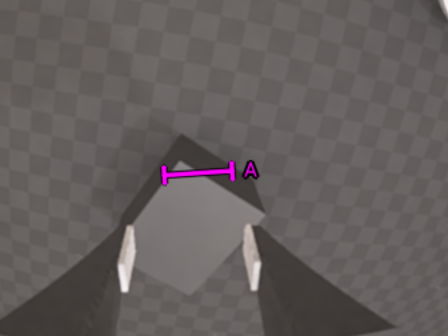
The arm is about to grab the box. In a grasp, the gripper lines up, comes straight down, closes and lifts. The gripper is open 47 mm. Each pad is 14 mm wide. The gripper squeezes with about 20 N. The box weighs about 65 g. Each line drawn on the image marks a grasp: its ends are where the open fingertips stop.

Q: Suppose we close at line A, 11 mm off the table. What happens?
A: A finger hits the box on the way in.
